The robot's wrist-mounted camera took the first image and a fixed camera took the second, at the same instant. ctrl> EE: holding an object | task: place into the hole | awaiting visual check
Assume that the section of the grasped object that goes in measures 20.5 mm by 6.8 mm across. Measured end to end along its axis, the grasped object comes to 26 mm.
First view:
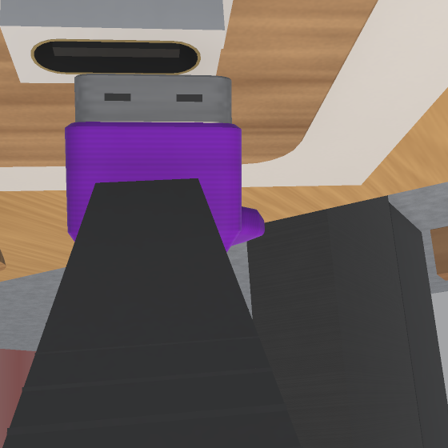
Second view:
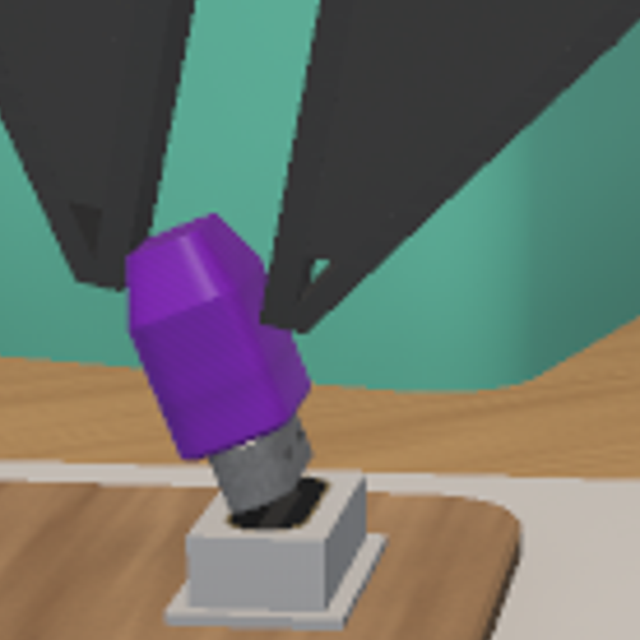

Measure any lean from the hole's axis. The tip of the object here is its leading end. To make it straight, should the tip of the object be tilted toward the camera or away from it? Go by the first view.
The tip should be tilted 22° away from the camera.
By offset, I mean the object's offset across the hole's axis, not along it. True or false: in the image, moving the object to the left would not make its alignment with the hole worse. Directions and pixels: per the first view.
True
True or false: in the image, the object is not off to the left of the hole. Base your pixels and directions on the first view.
True
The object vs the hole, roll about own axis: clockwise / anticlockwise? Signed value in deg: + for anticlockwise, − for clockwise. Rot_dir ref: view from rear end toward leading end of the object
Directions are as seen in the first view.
2
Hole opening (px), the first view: [117, 57]
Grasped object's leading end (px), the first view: [154, 78]
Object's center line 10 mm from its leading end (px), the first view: [155, 154]
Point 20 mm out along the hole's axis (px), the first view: [120, 200]
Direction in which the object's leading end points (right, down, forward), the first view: [0.00, -1.00, -0.10]
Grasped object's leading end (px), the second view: [273, 484]
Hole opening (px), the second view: [279, 502]
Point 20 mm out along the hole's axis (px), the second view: [276, 303]
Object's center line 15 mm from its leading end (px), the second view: [215, 340]
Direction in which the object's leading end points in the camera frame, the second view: [0.36, 0.90, 0.26]
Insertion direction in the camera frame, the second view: [0.00, 0.94, 0.34]
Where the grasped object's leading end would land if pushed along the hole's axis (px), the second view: [273, 514]
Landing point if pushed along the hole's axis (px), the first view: [153, 57]
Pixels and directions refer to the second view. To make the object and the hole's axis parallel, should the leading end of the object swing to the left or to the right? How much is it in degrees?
21° left
